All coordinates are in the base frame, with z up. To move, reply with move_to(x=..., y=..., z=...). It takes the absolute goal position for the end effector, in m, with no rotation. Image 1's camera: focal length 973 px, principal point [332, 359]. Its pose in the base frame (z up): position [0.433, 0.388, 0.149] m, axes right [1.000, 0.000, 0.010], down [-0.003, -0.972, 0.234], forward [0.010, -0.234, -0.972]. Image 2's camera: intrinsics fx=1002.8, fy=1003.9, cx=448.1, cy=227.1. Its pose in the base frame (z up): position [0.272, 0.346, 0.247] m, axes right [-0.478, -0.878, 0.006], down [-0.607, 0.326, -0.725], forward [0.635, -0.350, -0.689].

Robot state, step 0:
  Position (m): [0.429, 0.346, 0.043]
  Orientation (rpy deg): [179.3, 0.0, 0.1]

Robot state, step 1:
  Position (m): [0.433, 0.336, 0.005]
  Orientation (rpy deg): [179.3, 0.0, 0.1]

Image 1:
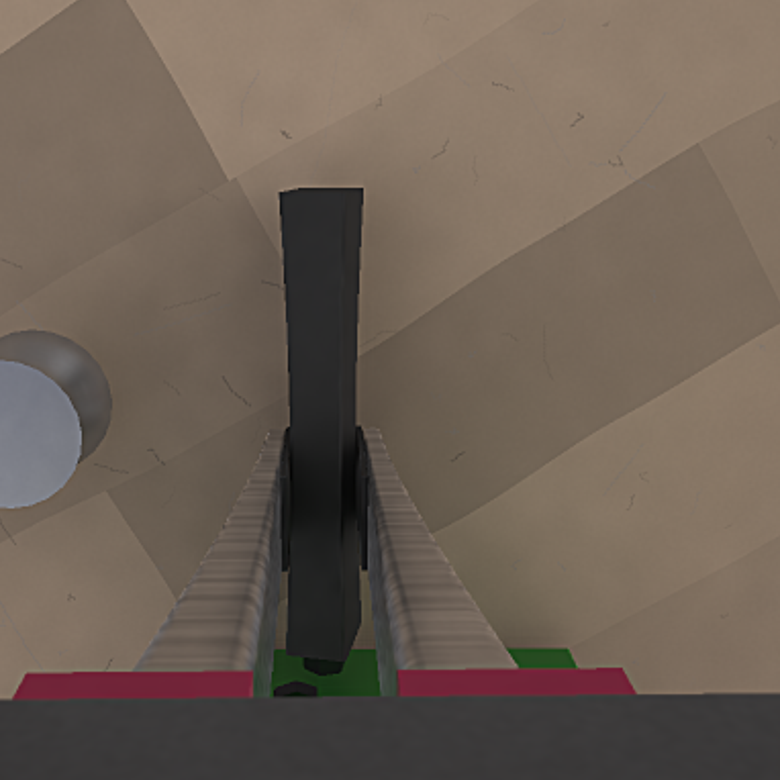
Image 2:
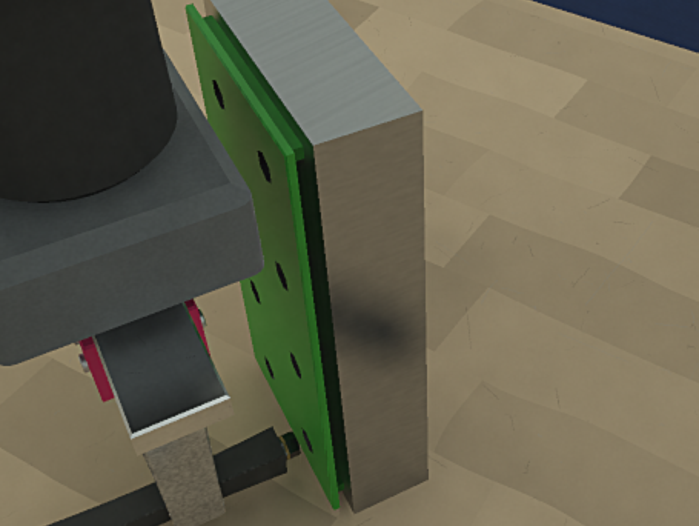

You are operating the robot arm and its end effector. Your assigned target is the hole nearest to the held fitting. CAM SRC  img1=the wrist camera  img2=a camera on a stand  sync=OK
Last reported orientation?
[179.3, 0.0, 0.1]
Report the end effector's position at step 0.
[0.429, 0.346, 0.043]
